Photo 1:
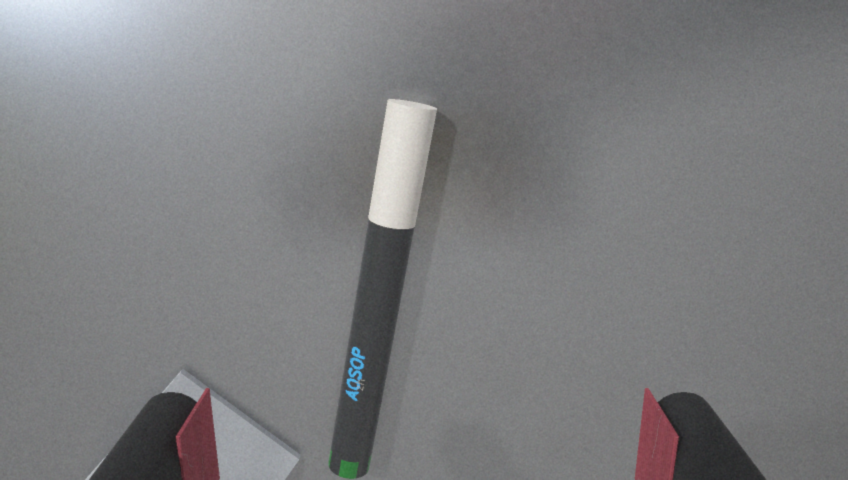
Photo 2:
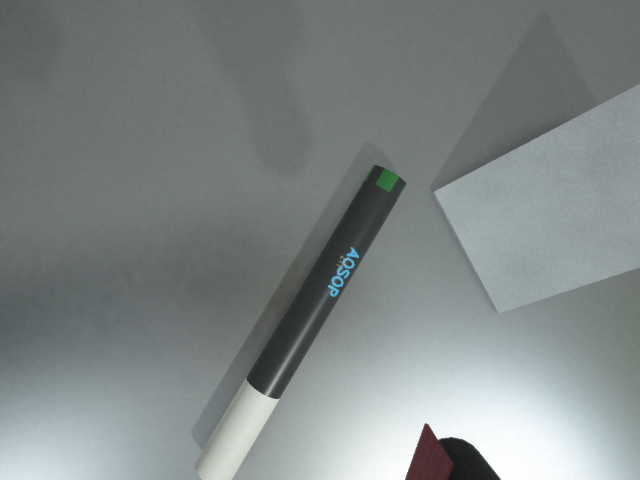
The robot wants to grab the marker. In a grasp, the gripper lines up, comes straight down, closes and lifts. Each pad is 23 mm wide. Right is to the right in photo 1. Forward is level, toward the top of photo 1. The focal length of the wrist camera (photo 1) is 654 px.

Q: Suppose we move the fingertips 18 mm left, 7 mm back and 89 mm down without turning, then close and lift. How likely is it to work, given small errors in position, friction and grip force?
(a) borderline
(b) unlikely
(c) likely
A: a

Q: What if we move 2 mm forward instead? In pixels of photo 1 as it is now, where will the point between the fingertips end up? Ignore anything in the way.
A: (426, 425)

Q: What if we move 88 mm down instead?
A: (426, 285)
